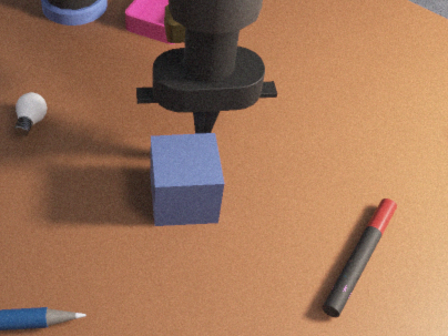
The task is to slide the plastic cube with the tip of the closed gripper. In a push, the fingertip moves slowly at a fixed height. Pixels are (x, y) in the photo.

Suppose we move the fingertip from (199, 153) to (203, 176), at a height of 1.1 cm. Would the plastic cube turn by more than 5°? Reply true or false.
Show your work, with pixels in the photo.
In the photo, it goes mostly down.
The center of mass is at (184, 179). Projected to the push's height, it's at (183, 192).
The push's line passes right of the center of mass.
Pushing down, right of the center of mass, turns it clockwise.
Answer: true
